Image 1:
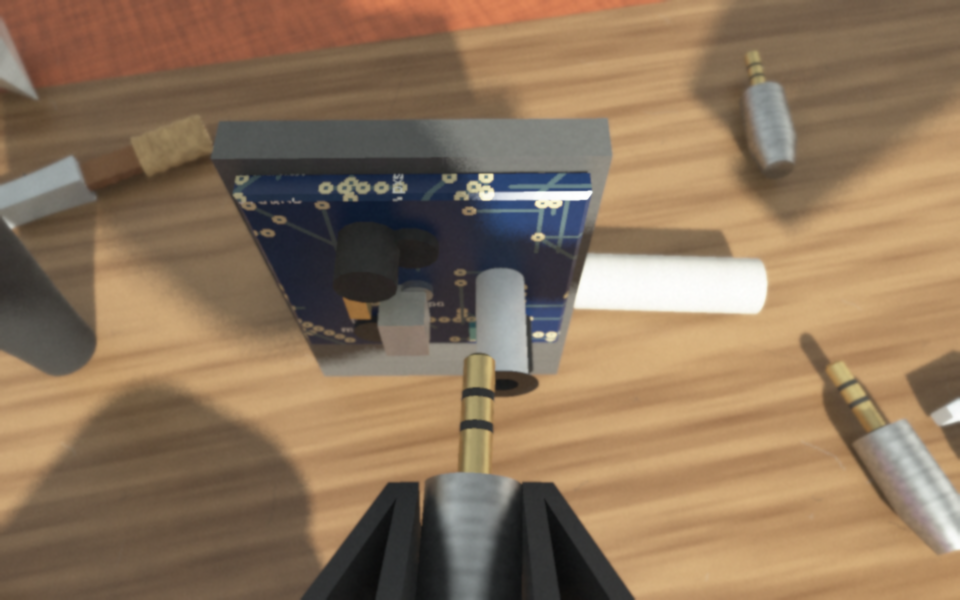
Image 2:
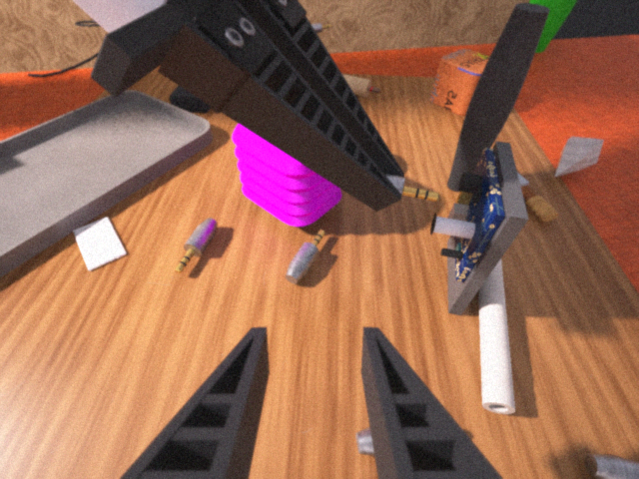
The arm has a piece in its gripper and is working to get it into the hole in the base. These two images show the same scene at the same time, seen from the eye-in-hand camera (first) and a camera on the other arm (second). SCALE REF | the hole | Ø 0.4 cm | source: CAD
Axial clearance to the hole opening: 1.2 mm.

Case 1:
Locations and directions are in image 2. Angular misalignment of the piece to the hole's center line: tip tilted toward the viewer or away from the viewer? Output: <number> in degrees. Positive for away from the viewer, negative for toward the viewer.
-2
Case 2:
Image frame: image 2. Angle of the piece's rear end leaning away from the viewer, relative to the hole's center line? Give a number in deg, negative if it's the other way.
+2
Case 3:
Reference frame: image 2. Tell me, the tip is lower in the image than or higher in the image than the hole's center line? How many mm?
10.4 mm higher
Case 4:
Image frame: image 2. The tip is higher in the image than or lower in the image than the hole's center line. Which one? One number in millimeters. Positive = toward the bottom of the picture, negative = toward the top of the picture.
-10.4
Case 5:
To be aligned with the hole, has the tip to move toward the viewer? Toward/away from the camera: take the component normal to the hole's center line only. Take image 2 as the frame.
no
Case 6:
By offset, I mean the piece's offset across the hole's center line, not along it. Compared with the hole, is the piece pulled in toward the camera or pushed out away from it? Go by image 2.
Pulled in
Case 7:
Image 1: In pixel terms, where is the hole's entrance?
(502, 384)
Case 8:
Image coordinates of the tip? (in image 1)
(479, 357)
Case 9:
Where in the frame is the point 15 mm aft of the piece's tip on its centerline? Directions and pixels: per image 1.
(473, 495)
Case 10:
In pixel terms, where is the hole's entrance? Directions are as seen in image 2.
(433, 223)
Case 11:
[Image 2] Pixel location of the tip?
(438, 197)
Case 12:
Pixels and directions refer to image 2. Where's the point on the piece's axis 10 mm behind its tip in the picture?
(412, 192)
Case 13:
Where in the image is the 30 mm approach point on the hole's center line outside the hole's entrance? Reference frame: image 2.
(359, 210)
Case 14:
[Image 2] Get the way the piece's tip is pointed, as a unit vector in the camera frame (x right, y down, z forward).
[0.96, 0.23, -0.17]
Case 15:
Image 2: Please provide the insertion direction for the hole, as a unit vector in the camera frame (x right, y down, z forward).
[0.97, 0.19, -0.13]
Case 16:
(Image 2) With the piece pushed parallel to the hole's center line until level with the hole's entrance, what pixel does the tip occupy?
(442, 198)
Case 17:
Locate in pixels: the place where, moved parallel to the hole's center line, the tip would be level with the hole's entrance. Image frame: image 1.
(479, 346)
